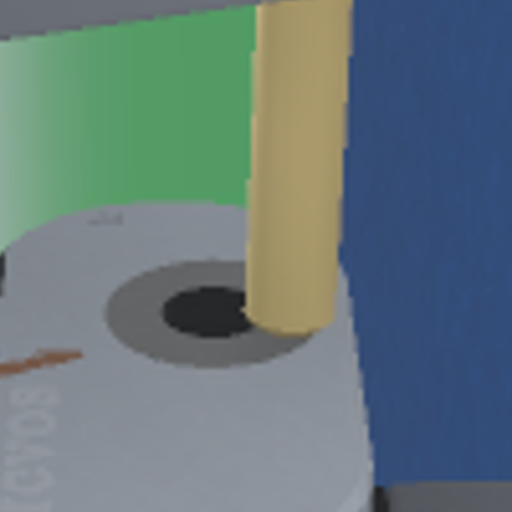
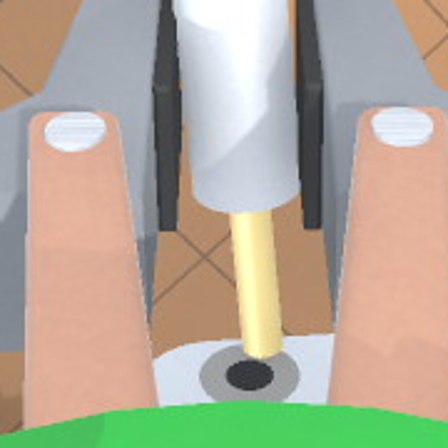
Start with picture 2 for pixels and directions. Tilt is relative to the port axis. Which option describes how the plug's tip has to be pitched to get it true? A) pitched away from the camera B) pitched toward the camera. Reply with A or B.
A
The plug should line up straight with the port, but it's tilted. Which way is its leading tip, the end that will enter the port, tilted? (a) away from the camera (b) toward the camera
b
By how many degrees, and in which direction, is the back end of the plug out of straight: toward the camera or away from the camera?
2°, away from the camera
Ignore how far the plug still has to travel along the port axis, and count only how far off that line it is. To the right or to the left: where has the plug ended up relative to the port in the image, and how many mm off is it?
To the right, 1.4 mm
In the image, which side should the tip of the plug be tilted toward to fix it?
Left
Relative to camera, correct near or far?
Near
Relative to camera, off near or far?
Far
